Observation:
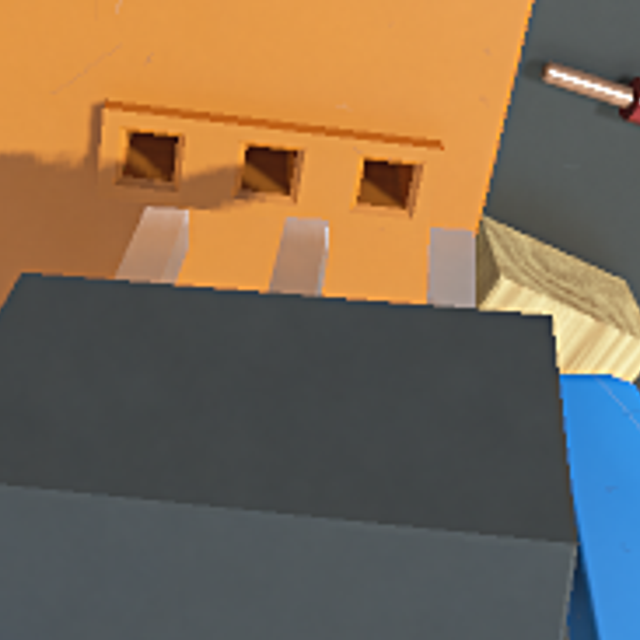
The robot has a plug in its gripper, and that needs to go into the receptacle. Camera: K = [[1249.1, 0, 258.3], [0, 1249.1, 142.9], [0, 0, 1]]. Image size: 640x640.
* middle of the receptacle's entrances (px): [268, 173]
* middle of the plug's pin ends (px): [307, 236]
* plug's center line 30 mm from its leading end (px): [255, 482]
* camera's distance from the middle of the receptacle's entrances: 12.6 cm
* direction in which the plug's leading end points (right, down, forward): [0.14, -0.45, 0.88]
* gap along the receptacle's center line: 20.2 mm
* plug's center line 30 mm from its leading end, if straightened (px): [325, 476]
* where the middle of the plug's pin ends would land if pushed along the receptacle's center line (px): [299, 134]
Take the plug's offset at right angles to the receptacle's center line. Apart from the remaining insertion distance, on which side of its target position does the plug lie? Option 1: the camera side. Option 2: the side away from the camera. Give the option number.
1
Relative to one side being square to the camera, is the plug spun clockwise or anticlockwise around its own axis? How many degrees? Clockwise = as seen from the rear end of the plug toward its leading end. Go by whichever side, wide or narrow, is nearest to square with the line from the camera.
anticlockwise, 9 degrees
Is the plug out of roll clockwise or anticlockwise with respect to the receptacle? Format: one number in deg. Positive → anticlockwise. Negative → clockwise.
8
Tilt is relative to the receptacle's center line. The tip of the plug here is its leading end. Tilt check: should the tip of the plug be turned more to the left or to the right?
left
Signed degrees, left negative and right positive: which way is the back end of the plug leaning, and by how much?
-8°
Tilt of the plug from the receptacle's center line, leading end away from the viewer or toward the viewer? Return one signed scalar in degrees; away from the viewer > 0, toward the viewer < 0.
-1
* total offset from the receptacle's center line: 5.4 mm
